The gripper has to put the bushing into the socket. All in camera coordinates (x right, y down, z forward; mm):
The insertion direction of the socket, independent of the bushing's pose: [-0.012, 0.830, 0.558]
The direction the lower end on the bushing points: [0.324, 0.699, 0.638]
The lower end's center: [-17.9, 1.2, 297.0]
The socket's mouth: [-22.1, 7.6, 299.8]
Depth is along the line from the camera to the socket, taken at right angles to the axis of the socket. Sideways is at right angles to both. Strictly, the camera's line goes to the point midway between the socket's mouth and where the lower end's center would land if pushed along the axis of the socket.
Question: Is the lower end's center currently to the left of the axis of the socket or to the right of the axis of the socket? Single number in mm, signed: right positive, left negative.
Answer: 4.2
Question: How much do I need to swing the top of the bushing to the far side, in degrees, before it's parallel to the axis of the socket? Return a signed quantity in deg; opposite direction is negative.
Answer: 7
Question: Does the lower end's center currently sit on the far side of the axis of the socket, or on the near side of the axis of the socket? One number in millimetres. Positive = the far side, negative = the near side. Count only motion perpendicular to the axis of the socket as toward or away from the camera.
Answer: 1.0
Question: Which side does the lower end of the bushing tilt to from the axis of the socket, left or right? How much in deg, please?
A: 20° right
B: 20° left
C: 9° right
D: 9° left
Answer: A
